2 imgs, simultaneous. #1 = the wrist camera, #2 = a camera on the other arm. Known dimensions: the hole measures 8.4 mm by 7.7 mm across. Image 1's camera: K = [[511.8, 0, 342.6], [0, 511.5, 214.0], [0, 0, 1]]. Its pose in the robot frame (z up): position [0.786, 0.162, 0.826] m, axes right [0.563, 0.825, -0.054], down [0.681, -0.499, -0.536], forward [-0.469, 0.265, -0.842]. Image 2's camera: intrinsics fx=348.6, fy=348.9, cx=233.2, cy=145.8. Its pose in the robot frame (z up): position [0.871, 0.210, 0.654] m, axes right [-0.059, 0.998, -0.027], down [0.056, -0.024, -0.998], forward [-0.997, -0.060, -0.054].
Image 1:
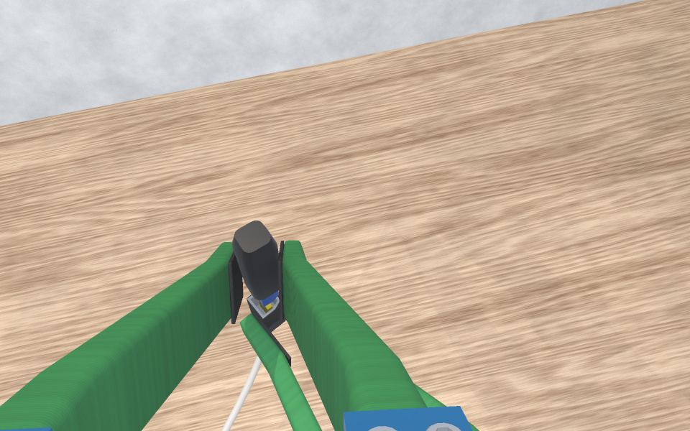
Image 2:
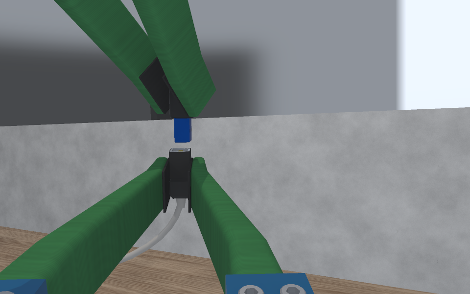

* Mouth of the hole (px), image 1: (264, 301)
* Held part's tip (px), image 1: (266, 293)
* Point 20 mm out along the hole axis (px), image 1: (260, 282)
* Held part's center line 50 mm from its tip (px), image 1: (252, 236)
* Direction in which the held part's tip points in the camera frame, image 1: [-0.05, 0.47, 0.88]
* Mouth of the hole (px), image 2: (180, 149)
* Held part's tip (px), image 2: (183, 141)
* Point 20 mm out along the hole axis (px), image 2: (179, 109)
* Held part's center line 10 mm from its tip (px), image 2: (183, 121)
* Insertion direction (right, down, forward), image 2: [-0.01, 0.98, 0.18]
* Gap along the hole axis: 4.2 mm
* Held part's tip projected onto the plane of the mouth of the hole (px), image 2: (183, 149)
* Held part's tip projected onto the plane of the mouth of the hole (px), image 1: (267, 297)
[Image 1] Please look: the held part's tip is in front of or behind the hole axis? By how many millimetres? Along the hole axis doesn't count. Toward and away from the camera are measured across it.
Behind, 1.1 mm
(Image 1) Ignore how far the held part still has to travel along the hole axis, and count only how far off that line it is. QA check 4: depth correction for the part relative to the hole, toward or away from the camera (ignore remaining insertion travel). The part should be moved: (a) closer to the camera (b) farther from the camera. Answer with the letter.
a
